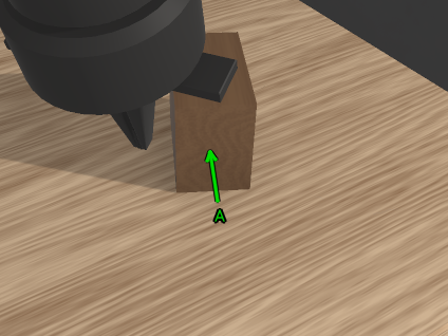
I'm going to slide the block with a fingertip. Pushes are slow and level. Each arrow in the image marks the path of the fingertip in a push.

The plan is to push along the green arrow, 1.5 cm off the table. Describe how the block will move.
It slides along with almost no turn.

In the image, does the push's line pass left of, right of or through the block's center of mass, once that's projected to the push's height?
Through it

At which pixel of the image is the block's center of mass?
[208, 110]

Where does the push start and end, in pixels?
From [217, 200] to [210, 151]
